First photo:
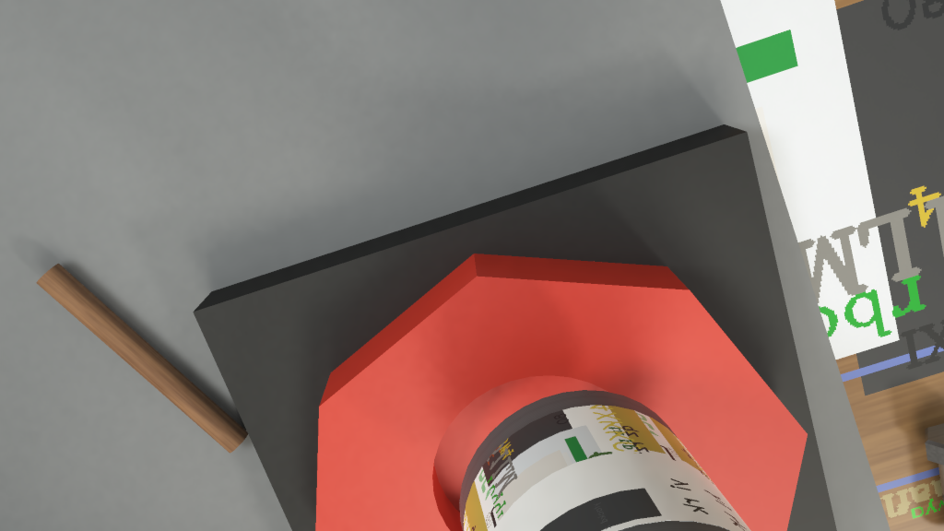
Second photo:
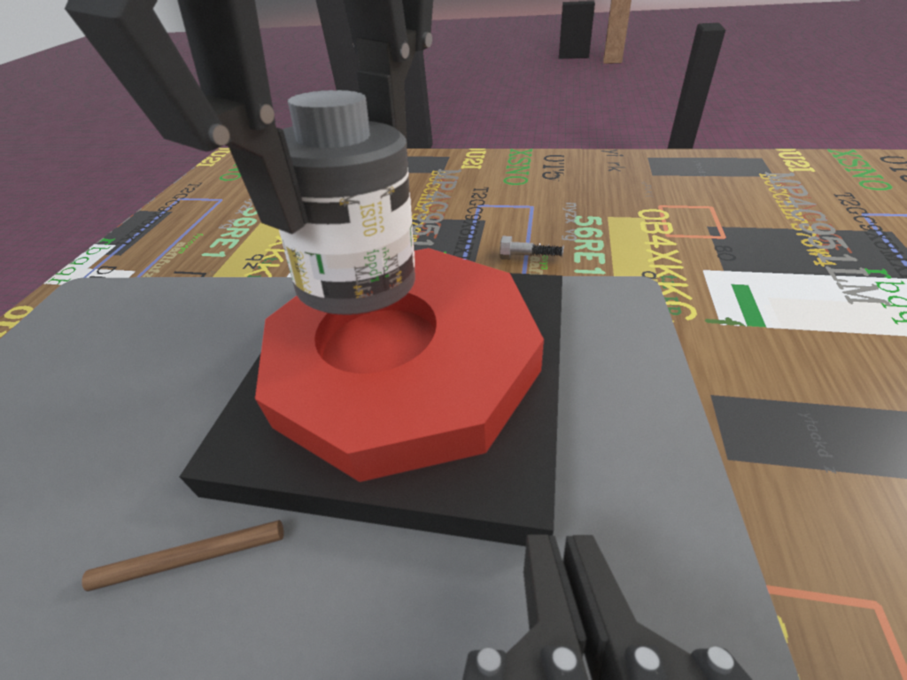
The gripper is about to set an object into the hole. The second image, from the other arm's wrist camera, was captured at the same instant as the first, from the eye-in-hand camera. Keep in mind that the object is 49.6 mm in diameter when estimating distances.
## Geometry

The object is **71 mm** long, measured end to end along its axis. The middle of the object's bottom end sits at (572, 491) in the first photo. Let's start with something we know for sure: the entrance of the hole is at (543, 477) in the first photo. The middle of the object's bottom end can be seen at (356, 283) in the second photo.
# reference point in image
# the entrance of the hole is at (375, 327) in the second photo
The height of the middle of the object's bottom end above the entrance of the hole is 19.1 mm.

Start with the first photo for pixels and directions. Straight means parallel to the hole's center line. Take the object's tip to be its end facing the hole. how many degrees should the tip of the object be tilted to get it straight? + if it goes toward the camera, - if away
-2°

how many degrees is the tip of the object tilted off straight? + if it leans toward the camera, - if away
+2°

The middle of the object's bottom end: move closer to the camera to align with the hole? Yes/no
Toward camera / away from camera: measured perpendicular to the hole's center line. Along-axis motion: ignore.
No

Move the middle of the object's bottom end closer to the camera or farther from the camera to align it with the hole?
Farther

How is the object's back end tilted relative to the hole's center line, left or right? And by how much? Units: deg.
Right, 6 degrees

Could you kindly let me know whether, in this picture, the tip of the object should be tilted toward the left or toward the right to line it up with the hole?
The tip should be tilted toward the right.

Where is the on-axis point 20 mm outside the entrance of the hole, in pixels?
(554, 527)

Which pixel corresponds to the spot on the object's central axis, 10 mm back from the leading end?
(585, 518)

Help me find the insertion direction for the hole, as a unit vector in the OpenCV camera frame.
[-0.03, -0.28, 0.96]

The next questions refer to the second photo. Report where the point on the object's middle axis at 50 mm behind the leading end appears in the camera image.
(337, 162)

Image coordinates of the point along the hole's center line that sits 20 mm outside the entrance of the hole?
(366, 291)

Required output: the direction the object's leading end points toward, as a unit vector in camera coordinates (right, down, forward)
[0.00, 0.78, 0.63]

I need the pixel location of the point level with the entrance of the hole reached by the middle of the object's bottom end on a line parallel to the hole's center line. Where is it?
(366, 317)

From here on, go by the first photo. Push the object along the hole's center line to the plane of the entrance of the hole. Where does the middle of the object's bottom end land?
(560, 447)

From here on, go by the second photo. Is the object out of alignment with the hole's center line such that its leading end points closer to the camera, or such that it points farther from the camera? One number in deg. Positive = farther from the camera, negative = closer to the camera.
-4

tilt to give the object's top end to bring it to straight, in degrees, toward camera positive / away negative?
+4°
